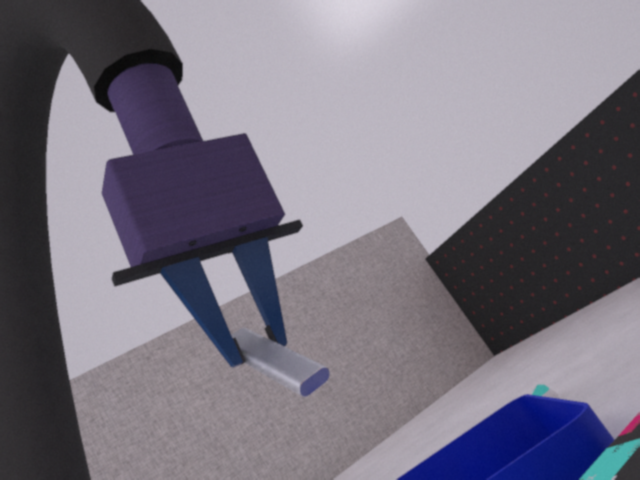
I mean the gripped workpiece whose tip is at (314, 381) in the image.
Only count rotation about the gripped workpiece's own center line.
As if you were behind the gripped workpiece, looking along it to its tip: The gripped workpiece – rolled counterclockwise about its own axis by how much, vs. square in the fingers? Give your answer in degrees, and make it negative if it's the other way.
-11.9
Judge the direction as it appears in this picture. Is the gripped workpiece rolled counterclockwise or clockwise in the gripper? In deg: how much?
counterclockwise, 11.9°
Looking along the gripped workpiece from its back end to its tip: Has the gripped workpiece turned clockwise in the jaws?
yes
